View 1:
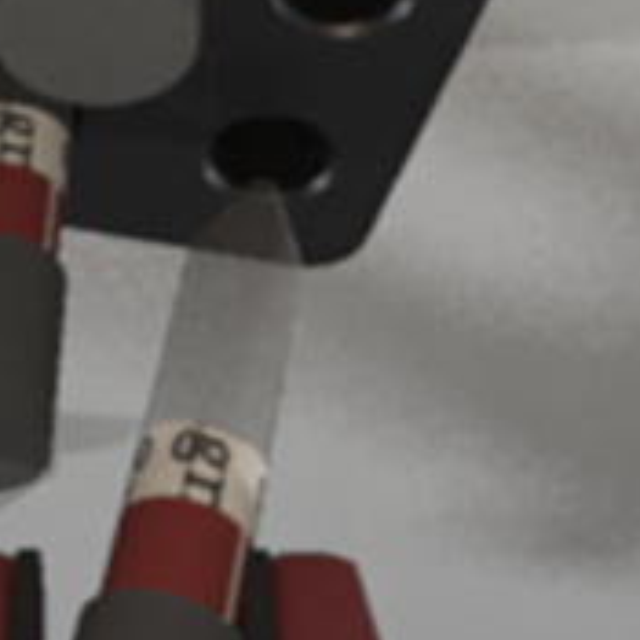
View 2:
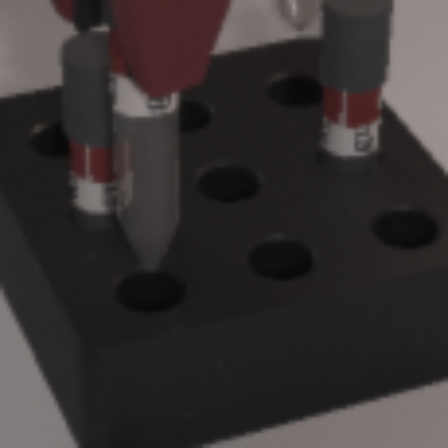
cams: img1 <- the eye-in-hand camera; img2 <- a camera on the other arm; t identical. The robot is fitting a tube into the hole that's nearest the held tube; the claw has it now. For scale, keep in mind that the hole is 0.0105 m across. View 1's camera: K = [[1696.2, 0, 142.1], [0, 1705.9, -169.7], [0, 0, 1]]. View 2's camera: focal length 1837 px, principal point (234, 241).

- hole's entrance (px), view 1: (269, 160)
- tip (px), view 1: (262, 188)
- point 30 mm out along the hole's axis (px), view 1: (275, 495)
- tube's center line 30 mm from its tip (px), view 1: (191, 507)
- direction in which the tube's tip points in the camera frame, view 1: [0.22, -0.56, 0.80]
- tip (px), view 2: (150, 266)
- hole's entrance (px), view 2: (149, 288)
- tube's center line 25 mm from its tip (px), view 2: (145, 114)
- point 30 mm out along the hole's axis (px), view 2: (146, 125)
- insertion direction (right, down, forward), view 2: [-0.01, 0.80, 0.61]
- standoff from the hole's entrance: 3.5 mm
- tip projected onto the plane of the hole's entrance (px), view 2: (151, 284)
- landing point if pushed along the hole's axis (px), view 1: (262, 155)
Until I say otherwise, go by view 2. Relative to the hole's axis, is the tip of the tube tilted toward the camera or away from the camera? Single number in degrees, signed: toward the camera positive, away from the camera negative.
11
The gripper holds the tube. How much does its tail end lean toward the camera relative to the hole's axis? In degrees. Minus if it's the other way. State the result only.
-11
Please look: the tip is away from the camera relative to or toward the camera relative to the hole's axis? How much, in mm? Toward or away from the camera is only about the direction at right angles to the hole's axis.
away, 0.9 mm
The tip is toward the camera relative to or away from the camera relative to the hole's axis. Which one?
away
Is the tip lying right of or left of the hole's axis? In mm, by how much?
right, 0.2 mm
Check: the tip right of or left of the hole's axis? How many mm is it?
right, 0.2 mm
